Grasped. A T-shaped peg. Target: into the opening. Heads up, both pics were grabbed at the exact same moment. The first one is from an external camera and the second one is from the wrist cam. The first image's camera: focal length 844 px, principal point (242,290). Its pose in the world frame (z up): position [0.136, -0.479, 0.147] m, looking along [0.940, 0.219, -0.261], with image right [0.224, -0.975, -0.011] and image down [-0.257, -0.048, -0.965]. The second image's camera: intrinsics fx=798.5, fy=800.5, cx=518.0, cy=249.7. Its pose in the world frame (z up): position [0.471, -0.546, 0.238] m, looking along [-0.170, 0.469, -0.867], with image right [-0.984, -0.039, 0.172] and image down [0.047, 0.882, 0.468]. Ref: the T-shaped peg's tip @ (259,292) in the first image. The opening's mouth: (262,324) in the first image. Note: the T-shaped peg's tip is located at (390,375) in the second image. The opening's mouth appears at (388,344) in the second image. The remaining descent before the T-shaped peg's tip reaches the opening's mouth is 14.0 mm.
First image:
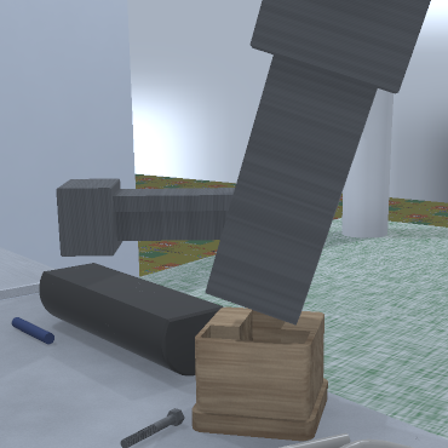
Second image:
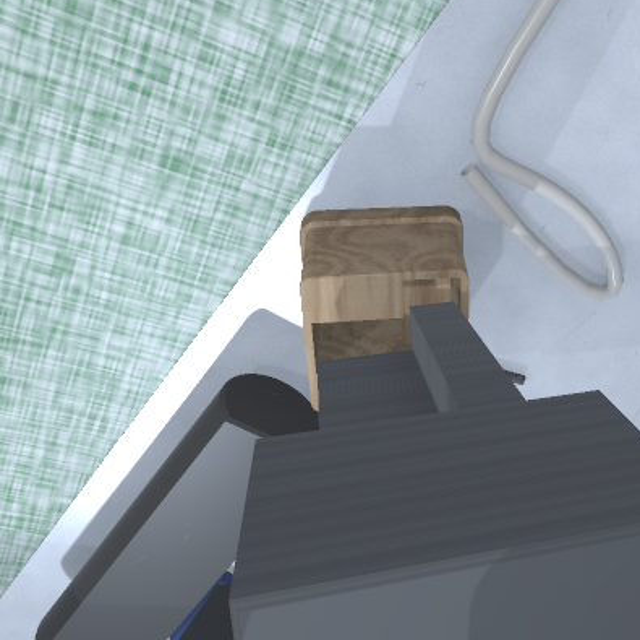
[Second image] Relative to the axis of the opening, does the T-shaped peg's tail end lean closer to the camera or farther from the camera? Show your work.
Leading end at (390,375)
50 mm back along its center line: (411,448)
If it were straight, that would be at (397,509)
The difference has a component of 51.0 px closer to the camera
At about 3.35 px/mm, that's 51.0 / 3.35 = 15.2 mm
Its tail end leans asin(15.2 / 50) = 18° that way, so its leading end points farther from the camera
Answer: closer

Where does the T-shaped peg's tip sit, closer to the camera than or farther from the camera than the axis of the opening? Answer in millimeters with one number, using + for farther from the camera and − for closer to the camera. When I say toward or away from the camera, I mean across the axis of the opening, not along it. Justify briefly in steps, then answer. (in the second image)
The second image: leading end at (390,375), opening at (388,344)
The first image: leading end at (259,292), opening at (262,324)
Let g be the gap along the axis, d the offset away from the second image's camera, and s the offset to the right in the second image
s ≈ 0.1 mm
In the second image it looks 8.8 mm out along the axis: 0.57 g + 0.82 d = 8.8
In the first image it looks 13.4 mm out along the axis: 0.95 g + 0.06 d - 0.29 s = 13.4
Solving: g = 14.1 mm, d = 0.9 mm
Answer: 0.9

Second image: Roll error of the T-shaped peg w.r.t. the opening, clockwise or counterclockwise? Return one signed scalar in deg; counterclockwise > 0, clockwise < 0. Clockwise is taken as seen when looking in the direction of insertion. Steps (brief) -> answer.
Across its leading end, its midline runs from (319,385) to (458,366)
Matched to the opening, that would run from (319,383) to (458,368)
So it's rolled about 1° counterclockwise
Answer: 1

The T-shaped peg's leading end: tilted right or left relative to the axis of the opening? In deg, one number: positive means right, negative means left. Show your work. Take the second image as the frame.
Leading end at (390,375)
50 mm back along its center line: (411,448)
If it were straight, that would be at (397,509)
The difference has a component of 17.2 px right
At about 4.53 px/mm, that's 17.2 / 4.53 = 3.8 mm
Its tail end leans asin(3.8 / 50) = 4° that way, so its leading end points left
Answer: -4

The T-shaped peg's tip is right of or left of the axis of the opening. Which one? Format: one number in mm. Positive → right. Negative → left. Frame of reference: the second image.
0.1
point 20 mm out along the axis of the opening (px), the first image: (262,279)
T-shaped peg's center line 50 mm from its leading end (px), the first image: (294,181)
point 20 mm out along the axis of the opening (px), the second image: (390,386)
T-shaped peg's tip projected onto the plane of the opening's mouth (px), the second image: (388,347)
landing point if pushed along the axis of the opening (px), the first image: (259,324)

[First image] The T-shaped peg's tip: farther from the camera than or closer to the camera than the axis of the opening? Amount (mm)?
farther, 0.2 mm

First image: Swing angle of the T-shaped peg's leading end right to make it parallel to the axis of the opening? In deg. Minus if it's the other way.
16
